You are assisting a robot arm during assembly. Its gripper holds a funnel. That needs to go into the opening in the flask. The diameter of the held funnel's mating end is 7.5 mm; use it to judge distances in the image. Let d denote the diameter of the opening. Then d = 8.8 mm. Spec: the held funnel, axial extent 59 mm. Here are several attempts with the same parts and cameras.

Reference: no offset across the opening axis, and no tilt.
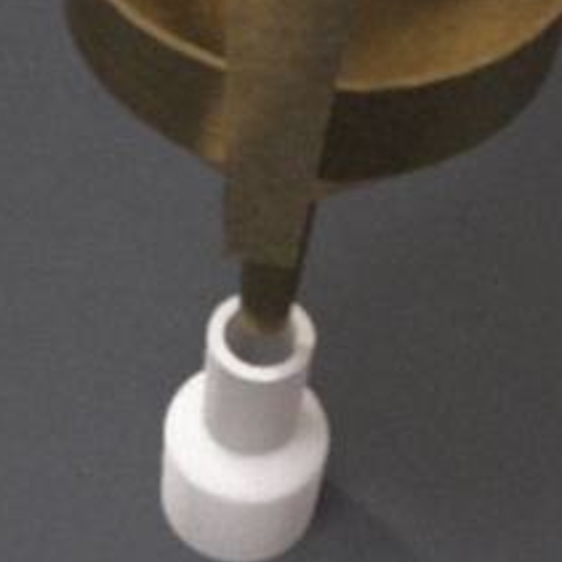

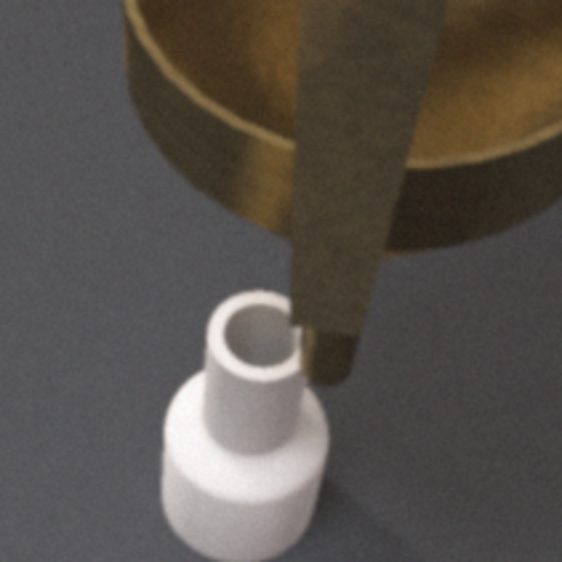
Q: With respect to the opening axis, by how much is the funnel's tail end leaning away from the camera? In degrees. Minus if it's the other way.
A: 0
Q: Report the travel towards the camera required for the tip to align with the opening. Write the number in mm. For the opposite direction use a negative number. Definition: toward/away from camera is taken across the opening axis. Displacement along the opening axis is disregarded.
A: -2.6
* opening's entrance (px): [261, 335]

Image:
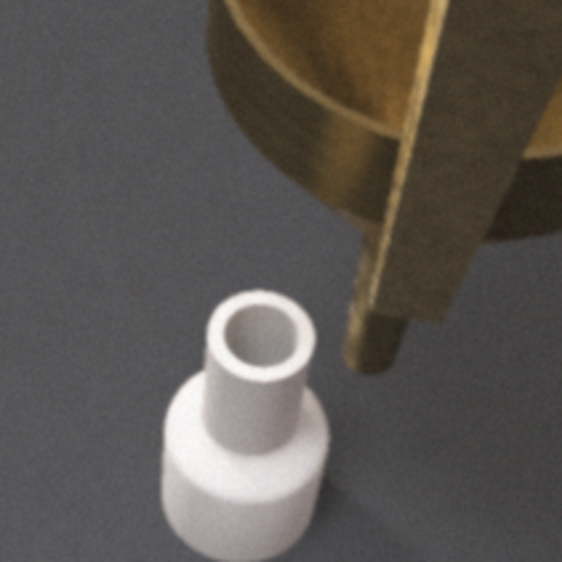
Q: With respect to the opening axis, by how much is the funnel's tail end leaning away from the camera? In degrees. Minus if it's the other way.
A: 0
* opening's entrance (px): [261, 335]

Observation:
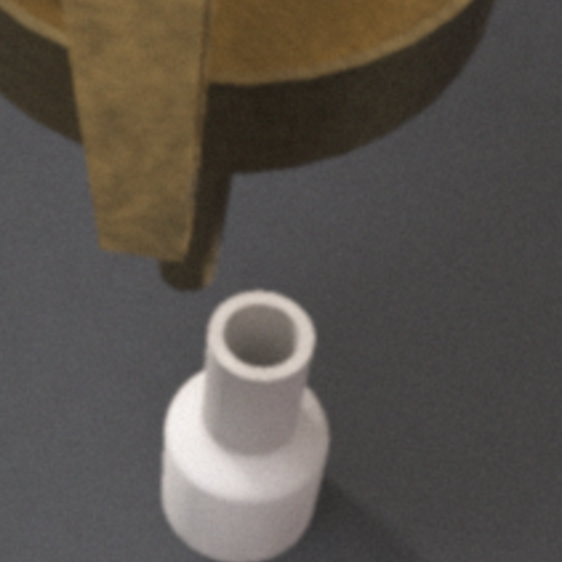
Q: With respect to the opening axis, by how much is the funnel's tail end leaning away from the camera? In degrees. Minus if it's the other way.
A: -6
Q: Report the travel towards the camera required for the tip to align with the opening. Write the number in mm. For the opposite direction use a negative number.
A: -4.2
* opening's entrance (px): [261, 335]

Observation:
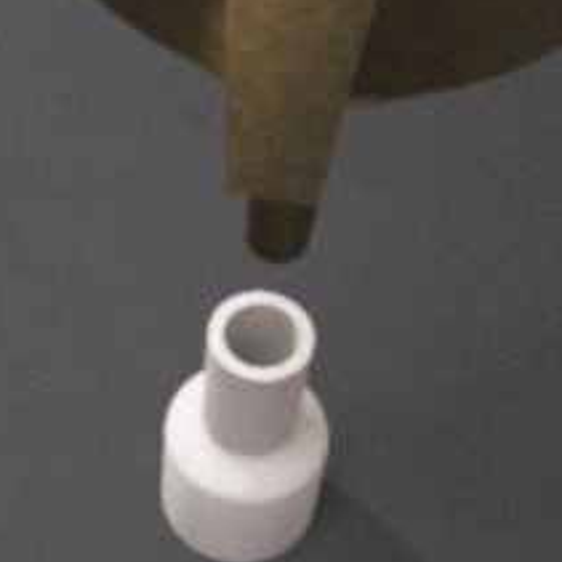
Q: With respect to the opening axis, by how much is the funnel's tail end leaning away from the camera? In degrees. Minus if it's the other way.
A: -5
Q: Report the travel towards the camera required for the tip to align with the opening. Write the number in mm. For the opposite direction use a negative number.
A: -8.0
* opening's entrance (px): [261, 335]
